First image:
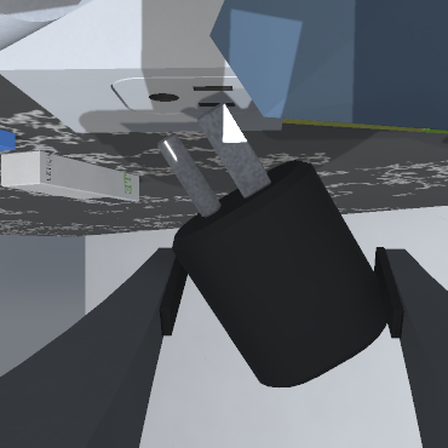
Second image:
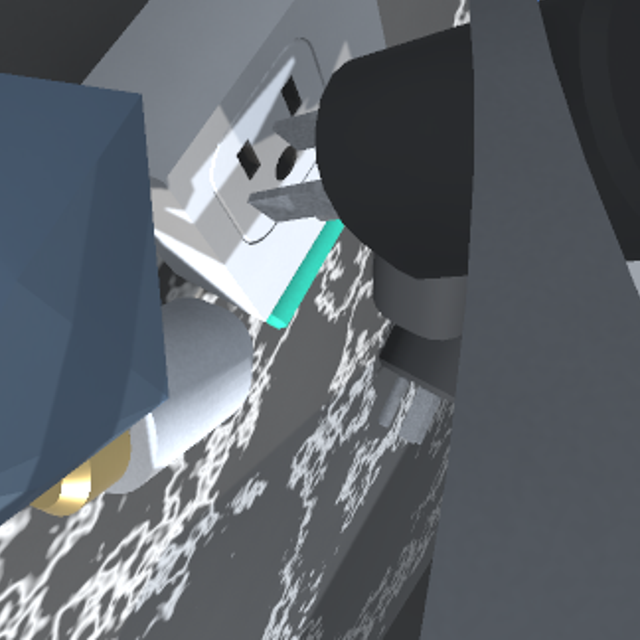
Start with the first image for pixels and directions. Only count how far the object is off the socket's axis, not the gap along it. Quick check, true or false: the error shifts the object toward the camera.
True
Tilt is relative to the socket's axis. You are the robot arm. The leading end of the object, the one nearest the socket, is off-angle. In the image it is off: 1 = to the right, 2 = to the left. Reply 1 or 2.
2
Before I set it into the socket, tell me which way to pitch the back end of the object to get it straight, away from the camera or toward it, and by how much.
Toward the camera by 15°
